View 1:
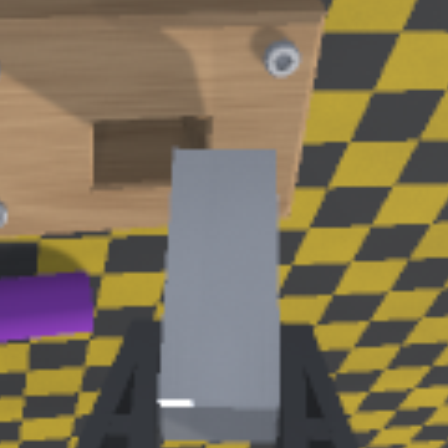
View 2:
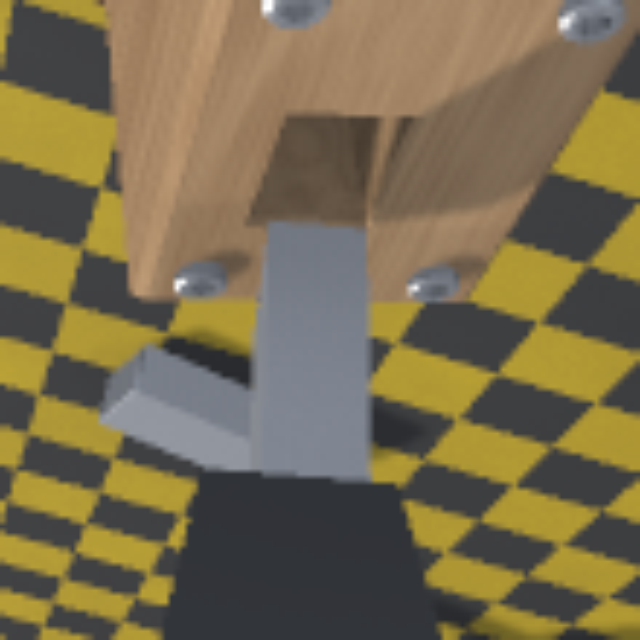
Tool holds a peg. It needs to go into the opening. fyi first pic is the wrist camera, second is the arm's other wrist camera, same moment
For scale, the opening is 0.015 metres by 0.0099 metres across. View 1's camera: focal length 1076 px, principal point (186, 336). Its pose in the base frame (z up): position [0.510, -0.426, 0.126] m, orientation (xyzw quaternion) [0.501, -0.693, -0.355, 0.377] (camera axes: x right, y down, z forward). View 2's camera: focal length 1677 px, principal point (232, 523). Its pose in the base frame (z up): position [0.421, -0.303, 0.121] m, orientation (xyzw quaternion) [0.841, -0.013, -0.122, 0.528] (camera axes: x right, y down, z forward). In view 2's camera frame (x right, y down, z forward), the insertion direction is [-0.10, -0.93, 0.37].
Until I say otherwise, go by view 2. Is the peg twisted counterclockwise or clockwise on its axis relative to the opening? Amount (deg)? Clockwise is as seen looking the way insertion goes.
counterclockwise, 6°
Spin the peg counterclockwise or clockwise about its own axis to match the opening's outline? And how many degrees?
clockwise, 6°
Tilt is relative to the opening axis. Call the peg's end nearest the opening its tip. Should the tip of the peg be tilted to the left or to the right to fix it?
The tip should be tilted to the left.
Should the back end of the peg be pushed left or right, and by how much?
Right, 6°
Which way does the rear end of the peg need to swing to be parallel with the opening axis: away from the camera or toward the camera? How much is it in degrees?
away, 15°
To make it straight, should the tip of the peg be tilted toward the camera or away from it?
The tip should be tilted 15° toward the camera.
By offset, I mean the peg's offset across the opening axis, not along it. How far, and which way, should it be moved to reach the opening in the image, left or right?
2.9 mm right
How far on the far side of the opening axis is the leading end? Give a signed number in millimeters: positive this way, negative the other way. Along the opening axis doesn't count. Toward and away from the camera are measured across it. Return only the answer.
8.6
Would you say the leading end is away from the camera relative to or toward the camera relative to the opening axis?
away
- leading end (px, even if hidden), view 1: (224, 169)
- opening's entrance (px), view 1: (150, 153)
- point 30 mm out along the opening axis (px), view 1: (196, 307)
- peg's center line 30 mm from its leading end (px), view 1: (220, 357)
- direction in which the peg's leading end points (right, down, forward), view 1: [0.04, -0.81, 0.59]
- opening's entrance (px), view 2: (330, 175)
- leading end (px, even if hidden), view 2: (308, 277)
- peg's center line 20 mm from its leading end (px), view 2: (306, 463)
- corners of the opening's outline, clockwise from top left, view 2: (292, 117), (415, 122), (364, 226), (252, 224)
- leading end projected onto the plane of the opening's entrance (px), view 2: (303, 235)
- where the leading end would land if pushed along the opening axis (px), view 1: (217, 151)
